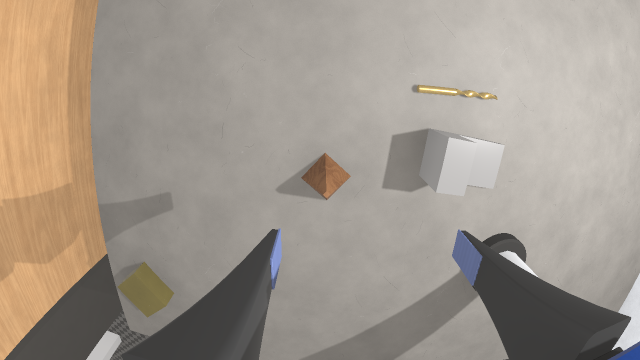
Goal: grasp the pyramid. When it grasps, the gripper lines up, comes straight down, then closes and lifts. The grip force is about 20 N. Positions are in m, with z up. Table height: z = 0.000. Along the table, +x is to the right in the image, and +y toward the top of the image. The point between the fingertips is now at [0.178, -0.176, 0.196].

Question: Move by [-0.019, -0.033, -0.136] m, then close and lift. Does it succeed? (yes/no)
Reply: no

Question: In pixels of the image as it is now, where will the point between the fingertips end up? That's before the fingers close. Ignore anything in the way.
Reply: [324, 199]

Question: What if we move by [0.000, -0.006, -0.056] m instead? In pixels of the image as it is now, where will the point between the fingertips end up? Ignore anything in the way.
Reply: [357, 206]

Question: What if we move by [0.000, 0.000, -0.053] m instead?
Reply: [358, 198]

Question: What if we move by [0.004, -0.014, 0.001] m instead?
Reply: [379, 273]

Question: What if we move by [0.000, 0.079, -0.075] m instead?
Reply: [357, 63]

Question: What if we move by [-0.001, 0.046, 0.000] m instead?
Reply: [376, 134]

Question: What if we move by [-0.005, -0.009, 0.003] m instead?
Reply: [359, 267]

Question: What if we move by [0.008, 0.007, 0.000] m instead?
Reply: [391, 229]

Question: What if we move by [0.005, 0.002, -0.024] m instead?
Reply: [375, 215]
